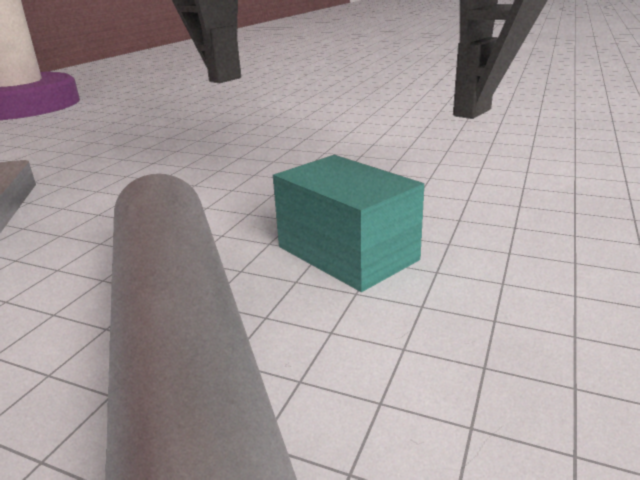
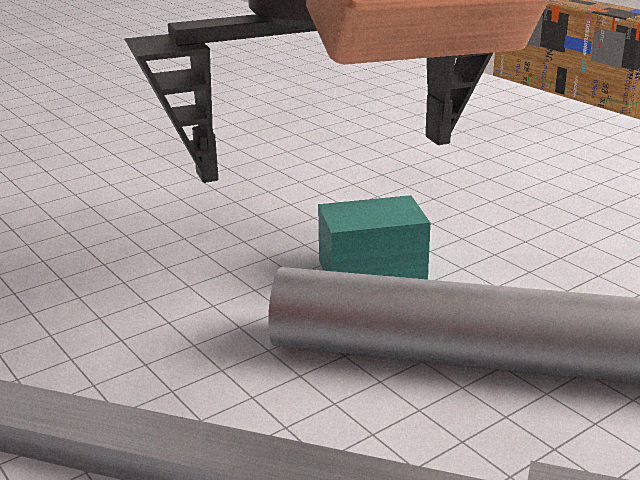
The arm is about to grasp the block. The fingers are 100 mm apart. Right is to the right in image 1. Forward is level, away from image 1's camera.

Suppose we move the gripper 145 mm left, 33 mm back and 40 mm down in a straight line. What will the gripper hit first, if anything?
The solid steel rod
